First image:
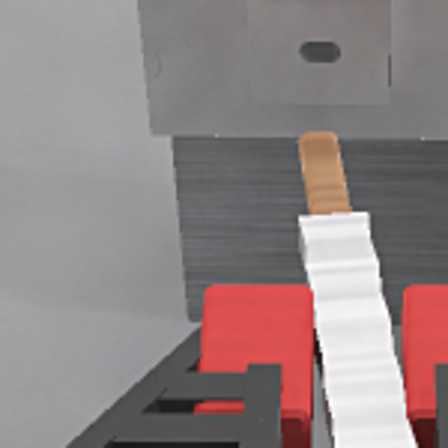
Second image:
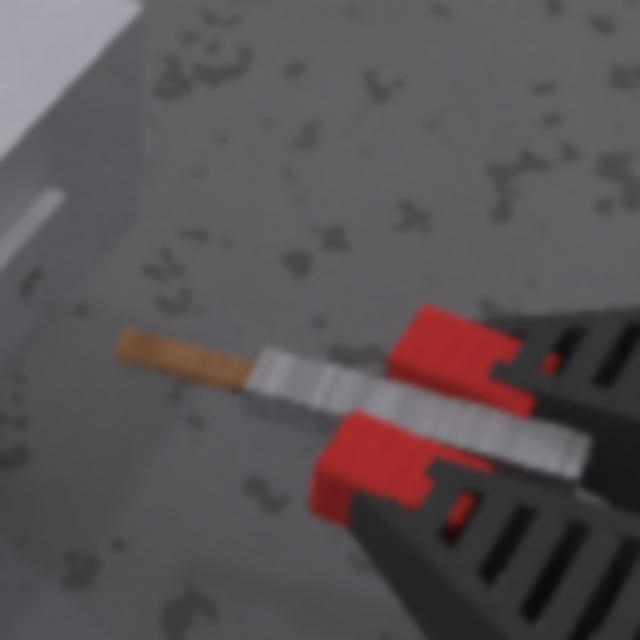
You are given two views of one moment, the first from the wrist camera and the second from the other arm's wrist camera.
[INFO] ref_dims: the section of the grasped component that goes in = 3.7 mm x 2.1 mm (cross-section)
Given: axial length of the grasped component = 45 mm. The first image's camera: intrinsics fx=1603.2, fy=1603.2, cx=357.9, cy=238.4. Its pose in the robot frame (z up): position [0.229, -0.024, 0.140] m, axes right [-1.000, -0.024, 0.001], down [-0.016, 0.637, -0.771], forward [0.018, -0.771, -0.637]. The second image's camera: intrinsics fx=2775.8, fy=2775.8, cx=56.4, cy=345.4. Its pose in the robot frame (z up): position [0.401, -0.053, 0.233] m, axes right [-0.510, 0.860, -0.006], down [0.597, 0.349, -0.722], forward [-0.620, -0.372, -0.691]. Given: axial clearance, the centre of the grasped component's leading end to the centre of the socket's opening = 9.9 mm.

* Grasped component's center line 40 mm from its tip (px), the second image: (532, 456)
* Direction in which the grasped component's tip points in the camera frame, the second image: [-0.93, -0.26, 0.28]
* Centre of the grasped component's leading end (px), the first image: (317, 140)
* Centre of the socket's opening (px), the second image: (30, 283)
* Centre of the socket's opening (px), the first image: (319, 52)
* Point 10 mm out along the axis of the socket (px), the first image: (315, 112)
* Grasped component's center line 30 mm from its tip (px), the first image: (357, 362)
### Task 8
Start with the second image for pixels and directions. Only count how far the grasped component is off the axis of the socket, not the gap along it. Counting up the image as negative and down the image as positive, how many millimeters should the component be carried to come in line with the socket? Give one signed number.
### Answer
-2 mm
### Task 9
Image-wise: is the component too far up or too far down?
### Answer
Too far down
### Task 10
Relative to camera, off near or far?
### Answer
Far
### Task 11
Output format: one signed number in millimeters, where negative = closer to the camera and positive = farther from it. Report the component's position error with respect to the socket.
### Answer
3
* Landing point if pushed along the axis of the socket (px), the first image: (321, 81)
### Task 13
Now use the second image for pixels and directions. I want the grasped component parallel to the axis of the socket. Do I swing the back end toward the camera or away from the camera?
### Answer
Toward
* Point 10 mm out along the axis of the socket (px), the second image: (122, 319)
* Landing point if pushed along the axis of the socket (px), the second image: (32, 308)
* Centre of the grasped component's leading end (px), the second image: (121, 343)
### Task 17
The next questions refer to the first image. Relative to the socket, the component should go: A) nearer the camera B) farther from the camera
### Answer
A
